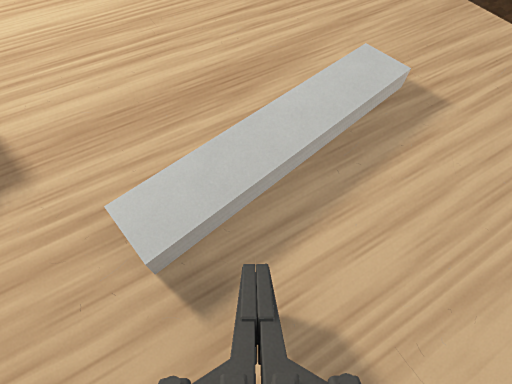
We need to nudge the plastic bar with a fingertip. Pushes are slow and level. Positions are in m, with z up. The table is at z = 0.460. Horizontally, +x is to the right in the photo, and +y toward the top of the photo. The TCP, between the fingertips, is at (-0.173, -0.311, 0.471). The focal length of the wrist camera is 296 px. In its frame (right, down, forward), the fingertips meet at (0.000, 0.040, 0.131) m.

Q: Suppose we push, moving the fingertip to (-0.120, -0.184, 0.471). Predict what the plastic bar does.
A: It slides, and turns counterclockwise by about 10° (seen from above).
